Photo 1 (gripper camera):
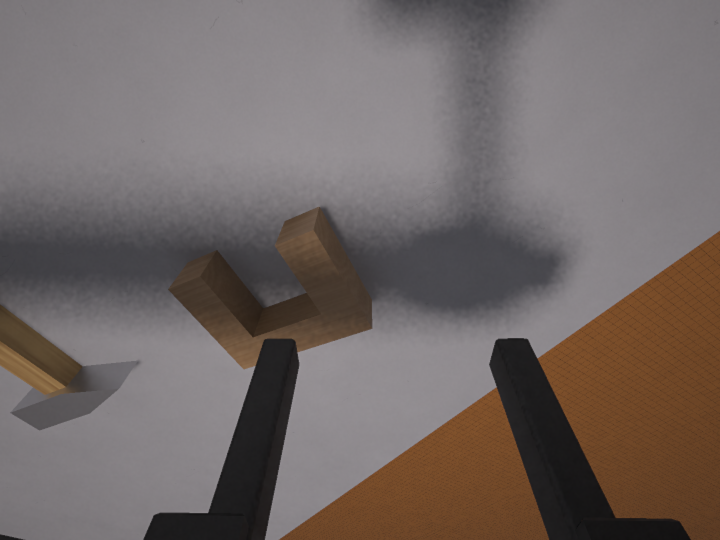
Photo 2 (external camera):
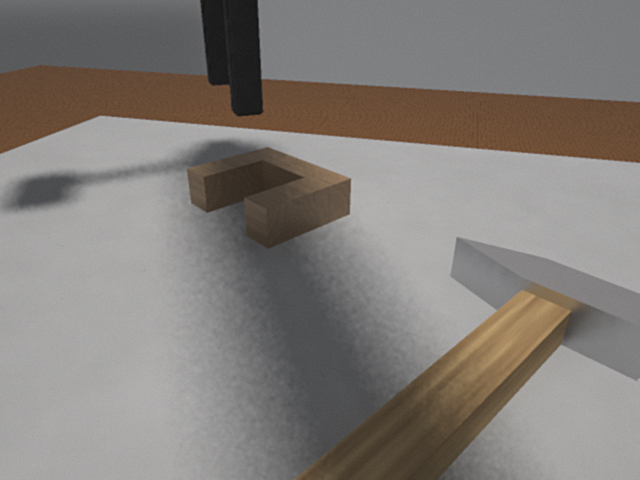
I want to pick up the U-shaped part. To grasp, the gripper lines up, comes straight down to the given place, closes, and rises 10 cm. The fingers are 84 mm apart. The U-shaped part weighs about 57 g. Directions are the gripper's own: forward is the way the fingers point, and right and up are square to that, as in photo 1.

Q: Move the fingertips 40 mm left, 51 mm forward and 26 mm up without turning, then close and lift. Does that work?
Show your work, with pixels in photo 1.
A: Open fingertips: (231, 242) and (393, 240)
Their height above the table: 10 mm
Way in: clear.
The fingers overlap it by 15 mm from their tips.
Width at the pads: 28 mm
Once gripped, the pads press on it head-on.
Weight: about 57 g
Center of mass: (283, 302), 43 mm horizontally from the middle of where it's gripped
The pads can hold that.
Answer: Yes

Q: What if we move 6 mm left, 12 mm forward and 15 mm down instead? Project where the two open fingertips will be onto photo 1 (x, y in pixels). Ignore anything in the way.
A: (294, 353) and (466, 353)

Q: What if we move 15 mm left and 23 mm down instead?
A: (273, 384) and (450, 384)

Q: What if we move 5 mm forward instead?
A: (300, 342) and (488, 342)
